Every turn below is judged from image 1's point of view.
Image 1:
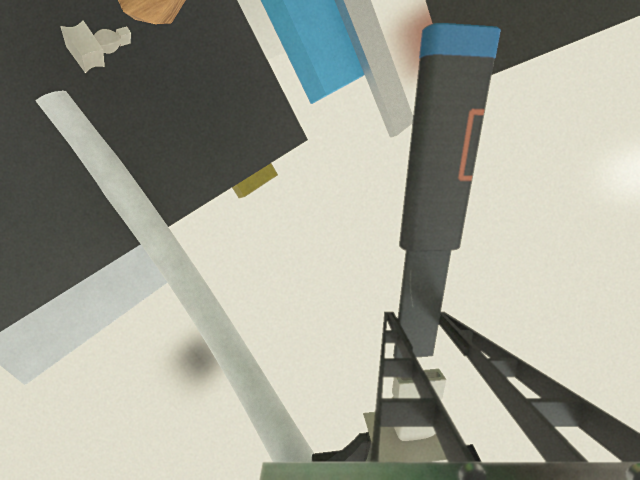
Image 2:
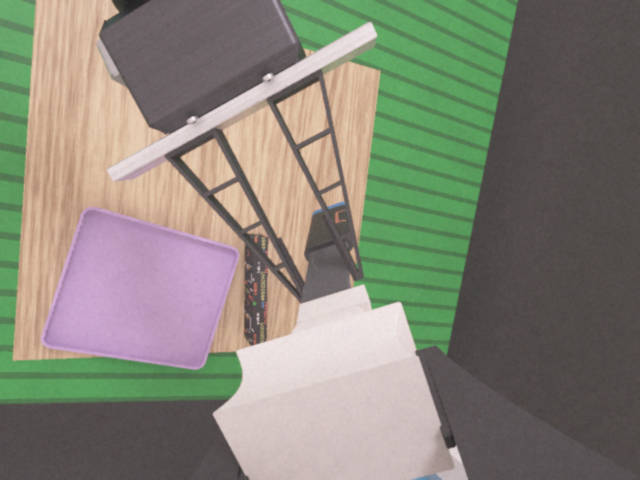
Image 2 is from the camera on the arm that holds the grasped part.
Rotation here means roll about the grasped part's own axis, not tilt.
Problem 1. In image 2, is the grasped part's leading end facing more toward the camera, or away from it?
away
